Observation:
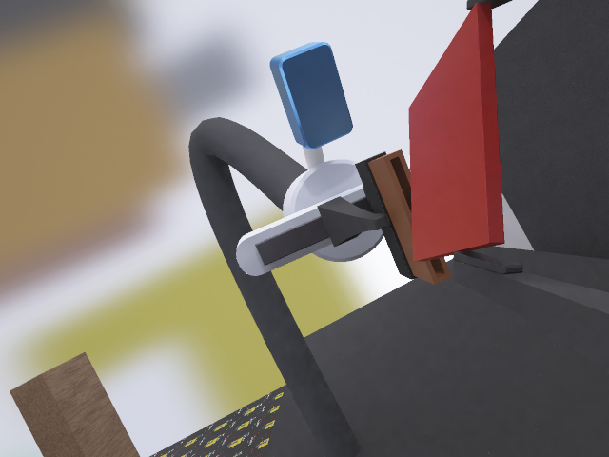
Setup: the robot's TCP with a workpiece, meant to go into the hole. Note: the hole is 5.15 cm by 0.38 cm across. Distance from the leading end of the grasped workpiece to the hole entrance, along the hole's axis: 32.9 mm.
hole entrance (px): (418, 217)
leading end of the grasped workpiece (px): (415, 183)
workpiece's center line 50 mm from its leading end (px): (473, 132)
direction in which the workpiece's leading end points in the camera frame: [-0.03, 0.13, 0.99]
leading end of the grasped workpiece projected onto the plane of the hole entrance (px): (386, 187)

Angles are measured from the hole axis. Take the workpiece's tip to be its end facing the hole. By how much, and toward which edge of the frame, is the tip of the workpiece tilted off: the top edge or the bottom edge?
10° toward the bottom edge

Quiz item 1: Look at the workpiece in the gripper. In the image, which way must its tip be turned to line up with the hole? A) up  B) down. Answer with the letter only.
A

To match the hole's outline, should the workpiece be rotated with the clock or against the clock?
against

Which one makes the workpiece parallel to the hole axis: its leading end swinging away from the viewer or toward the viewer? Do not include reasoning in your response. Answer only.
toward

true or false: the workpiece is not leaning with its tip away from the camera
false

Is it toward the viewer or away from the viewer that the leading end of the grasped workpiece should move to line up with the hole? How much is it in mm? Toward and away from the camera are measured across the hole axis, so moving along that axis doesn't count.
away, 12.9 mm

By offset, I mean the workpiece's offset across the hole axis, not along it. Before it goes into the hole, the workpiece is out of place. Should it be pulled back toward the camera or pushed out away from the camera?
Pushed out

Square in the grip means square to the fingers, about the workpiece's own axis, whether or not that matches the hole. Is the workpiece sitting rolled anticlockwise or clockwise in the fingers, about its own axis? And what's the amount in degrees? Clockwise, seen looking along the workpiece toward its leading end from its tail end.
0°
